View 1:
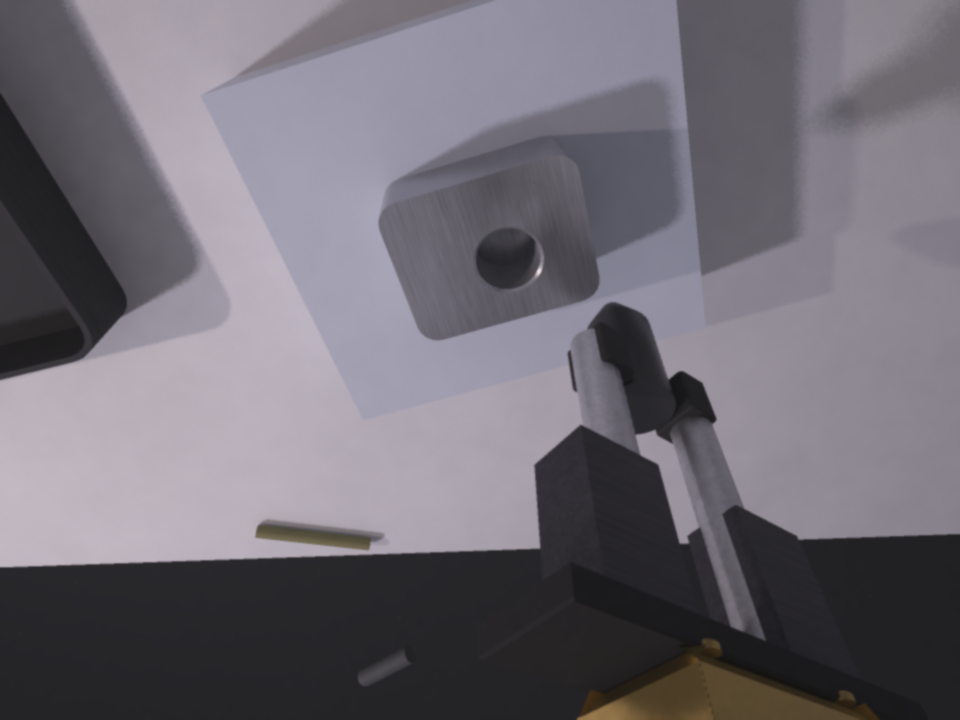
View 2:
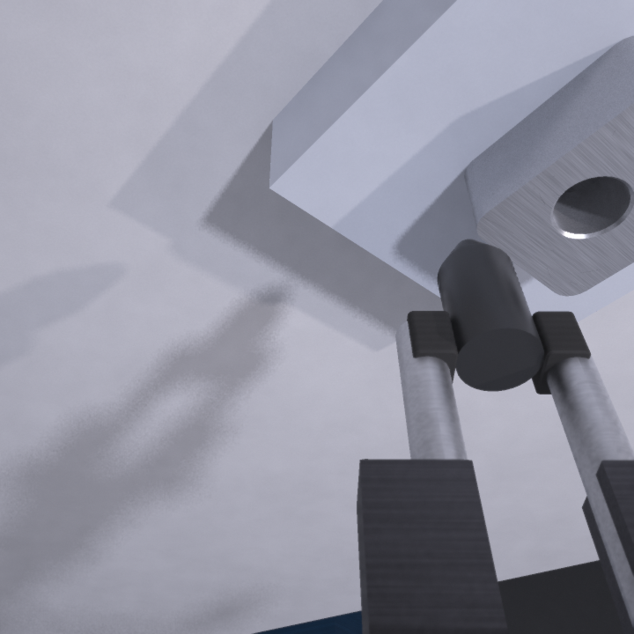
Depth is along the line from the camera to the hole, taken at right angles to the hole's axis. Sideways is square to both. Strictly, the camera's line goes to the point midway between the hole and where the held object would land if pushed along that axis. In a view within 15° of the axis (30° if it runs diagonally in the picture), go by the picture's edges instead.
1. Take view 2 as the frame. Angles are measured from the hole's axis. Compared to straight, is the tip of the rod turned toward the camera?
No
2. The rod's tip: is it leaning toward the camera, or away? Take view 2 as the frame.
away
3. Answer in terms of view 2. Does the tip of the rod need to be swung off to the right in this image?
Yes.
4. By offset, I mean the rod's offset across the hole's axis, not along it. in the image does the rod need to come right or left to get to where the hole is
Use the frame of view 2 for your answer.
right
